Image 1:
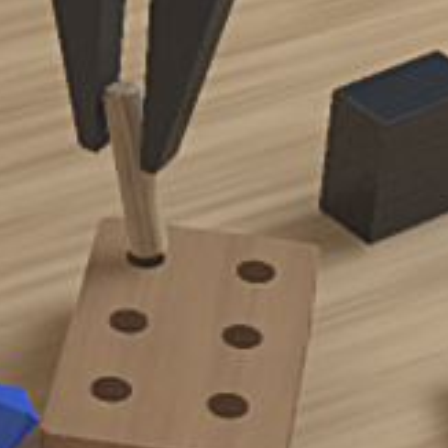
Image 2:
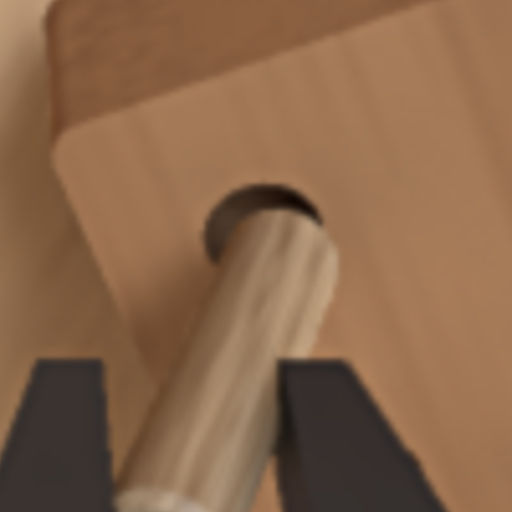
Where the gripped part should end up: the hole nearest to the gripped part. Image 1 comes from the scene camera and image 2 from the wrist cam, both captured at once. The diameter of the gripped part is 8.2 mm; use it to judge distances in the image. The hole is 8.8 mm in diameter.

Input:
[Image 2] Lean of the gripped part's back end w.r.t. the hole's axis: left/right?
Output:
left
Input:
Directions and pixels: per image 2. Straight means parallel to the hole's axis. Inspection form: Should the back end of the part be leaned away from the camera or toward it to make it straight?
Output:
The back end should be leaned 9° away from the camera.
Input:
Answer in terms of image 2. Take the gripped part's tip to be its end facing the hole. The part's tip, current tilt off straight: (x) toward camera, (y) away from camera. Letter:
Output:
y
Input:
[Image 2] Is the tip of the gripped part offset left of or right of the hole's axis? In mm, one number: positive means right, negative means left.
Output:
1.2
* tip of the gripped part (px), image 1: (150, 252)
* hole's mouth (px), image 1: (145, 257)
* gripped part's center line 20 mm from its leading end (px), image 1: (135, 167)
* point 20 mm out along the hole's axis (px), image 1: (151, 181)
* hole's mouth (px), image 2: (263, 234)
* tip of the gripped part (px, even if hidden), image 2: (284, 255)
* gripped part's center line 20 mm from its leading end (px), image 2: (225, 395)
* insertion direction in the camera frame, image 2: [-0.01, -0.41, 0.91]
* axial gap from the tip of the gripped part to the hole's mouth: 2.1 mm
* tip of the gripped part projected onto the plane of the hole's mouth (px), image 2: (281, 239)
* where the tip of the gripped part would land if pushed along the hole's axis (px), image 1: (149, 260)
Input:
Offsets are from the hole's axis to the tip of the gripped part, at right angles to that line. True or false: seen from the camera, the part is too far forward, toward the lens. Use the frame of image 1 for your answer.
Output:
True
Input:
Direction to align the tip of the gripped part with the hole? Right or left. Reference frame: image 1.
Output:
left
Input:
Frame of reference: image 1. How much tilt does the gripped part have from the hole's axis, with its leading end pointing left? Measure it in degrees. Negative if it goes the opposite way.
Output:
-13
